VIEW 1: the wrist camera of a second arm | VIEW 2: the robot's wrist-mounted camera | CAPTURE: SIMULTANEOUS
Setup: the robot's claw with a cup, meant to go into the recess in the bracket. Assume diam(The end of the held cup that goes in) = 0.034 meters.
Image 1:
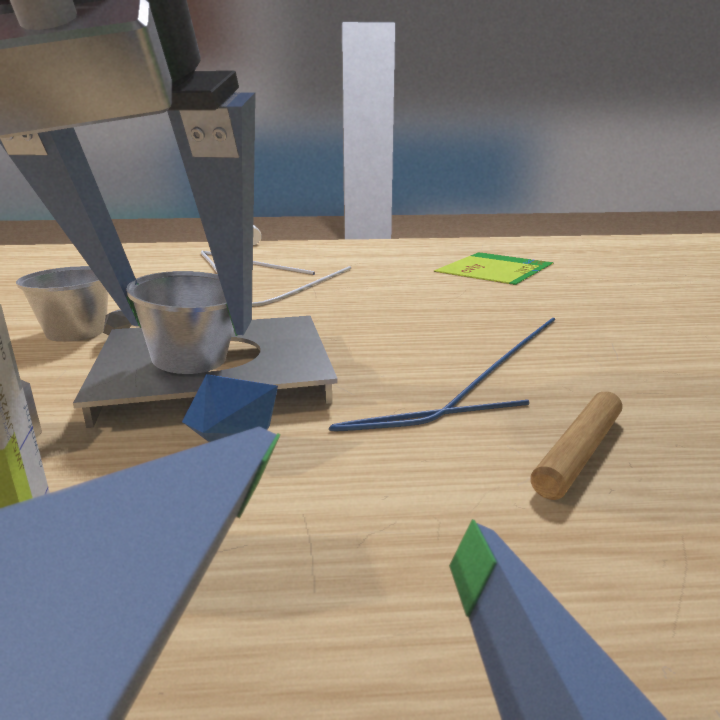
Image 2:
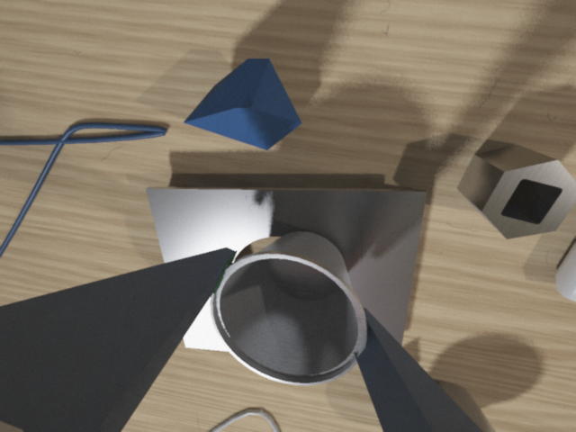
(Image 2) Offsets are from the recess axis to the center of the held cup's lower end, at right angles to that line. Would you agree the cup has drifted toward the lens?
Yes
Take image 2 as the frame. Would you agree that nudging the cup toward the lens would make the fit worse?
Yes
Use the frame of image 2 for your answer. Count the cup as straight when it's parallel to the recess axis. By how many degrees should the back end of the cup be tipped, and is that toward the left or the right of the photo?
6°, toward the right.
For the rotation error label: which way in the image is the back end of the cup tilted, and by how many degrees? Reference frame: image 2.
Left, 6°
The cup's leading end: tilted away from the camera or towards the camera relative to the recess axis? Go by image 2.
Away
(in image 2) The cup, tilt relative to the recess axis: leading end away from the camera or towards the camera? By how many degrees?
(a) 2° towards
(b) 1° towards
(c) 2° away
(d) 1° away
c
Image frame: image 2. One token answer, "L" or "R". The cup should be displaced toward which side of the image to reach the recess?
L
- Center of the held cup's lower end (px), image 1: (189, 357)
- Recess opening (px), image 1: (214, 352)
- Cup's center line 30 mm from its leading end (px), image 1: (188, 298)
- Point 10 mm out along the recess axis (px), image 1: (211, 333)
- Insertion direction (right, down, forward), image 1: [0.00, 0.92, 0.39]
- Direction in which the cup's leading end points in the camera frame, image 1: [-0.11, 0.90, 0.42]
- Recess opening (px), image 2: (280, 281)
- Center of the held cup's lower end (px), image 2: (304, 268)
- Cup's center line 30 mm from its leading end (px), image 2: (287, 315)
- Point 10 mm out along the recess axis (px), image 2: (276, 296)
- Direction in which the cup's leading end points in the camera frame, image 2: [0.24, -0.37, 0.90]
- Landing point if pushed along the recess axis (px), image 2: (305, 265)
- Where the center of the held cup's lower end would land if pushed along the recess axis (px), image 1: (189, 361)
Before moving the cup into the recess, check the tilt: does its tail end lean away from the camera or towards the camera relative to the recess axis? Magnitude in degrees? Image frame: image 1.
Towards, 4°
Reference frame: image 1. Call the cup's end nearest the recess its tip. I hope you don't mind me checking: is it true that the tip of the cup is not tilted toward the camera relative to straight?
Yes
